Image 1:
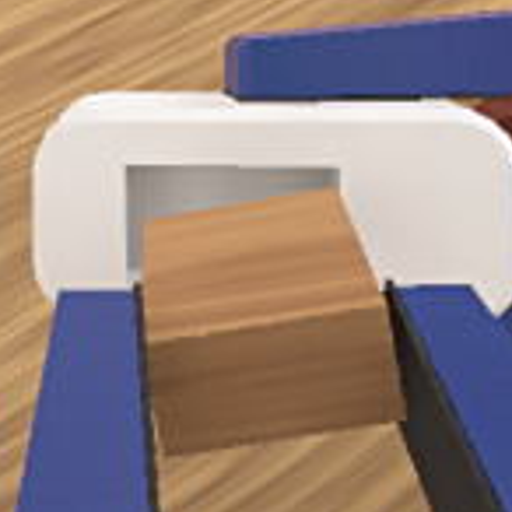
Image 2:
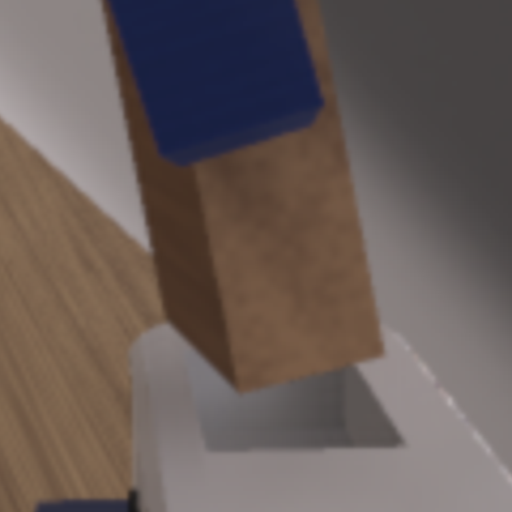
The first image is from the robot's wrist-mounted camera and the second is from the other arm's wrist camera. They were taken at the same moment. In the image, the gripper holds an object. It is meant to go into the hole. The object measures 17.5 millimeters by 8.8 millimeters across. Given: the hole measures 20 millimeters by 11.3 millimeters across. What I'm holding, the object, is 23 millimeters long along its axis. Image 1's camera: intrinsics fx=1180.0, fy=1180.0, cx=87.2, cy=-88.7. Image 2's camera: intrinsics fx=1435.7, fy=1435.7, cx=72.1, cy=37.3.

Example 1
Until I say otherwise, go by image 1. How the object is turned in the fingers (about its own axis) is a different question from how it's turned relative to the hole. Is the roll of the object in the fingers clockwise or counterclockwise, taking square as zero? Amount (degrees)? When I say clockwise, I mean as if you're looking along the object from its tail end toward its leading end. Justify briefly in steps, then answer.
Across its leading end, its midline runs from (154, 265) to (345, 232)
Square in the fingers, that would run from (152, 248) to (347, 250)
So it's rolled about 11° counterclockwise
So: counterclockwise, 11 deg

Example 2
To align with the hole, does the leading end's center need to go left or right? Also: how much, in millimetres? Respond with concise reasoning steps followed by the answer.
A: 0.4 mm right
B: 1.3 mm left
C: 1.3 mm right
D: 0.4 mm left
Leading end at (249, 249), hole at (232, 226)
Gap along the axis ≈ 4.0 mm
Pushed straight in, it lands at (246, 239)
Its miss has a component of 14.1 px right
Scale that way ≈ 10.76 px/mm
Offset = 14.1 / 10.76 = 1.3 mm
So: B

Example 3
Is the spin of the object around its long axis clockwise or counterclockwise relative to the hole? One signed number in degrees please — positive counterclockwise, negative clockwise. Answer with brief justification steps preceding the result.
Across its leading end, its midline runs from (154, 265) to (345, 232)
Matched to the hole, that would run from (152, 248) to (347, 249)
So it's rolled about 11° counterclockwise
So: 11

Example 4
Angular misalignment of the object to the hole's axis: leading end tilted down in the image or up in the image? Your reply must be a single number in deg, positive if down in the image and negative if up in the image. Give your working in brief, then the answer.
Leading end at (249, 249)
20 mm back along its center line: (269, 358)
If it were straight, that would be at (267, 313)
The difference has a component of 46.3 px down in the image
At about 13.87 px/mm, that's 46.3 / 13.87 = 3.3 mm
Its tail end leans asin(3.3 / 20) = 9° that way, so its leading end points up in the image
So: -9

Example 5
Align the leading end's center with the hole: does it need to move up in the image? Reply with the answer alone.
yes

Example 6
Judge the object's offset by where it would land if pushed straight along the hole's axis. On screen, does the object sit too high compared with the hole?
No
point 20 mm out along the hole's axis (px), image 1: (246, 283)
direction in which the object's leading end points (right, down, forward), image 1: [0.06, -0.12, 0.99]
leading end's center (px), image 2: (265, 337)
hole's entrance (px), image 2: (282, 392)
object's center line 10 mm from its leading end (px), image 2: (235, 181)
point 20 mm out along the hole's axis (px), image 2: (275, 78)
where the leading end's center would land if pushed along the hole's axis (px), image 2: (267, 399)

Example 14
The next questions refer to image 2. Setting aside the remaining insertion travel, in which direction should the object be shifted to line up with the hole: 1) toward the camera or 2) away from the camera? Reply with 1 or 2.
2

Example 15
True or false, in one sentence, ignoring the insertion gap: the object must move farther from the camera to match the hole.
True, it must move farther from the camera.
